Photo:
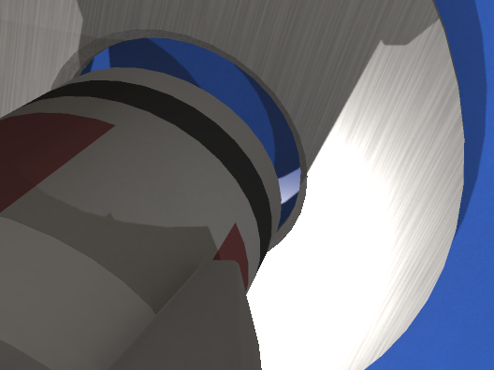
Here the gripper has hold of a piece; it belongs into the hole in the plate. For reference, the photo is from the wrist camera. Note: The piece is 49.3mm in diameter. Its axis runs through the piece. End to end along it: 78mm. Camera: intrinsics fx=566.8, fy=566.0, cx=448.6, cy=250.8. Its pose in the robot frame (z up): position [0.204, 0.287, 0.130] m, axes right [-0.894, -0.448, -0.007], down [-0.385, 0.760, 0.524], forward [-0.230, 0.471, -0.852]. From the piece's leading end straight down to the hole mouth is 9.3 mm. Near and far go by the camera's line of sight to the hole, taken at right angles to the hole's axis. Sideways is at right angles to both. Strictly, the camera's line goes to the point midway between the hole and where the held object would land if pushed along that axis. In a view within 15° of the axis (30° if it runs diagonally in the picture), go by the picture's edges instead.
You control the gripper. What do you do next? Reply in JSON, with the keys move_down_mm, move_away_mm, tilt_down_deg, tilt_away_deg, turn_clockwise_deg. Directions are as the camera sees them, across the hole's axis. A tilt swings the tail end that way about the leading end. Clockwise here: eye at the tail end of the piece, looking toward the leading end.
{"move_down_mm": -0.8, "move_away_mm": -0.1, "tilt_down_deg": -2, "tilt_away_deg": -1, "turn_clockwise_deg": 0}
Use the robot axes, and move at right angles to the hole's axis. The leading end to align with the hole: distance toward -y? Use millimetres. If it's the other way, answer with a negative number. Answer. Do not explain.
0.4
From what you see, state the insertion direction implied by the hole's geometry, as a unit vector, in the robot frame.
[0.00, 0.00, -1.00]
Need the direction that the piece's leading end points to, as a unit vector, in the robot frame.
[0.02, -0.03, -1.00]
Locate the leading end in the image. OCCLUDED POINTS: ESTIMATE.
(165,182)
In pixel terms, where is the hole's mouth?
(180,162)
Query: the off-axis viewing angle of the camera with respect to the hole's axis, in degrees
33.6
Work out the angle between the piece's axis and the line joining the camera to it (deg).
37.0
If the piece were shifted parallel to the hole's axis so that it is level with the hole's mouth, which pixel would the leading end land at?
(183,165)
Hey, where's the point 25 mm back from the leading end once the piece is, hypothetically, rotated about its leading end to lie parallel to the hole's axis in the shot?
(102,243)
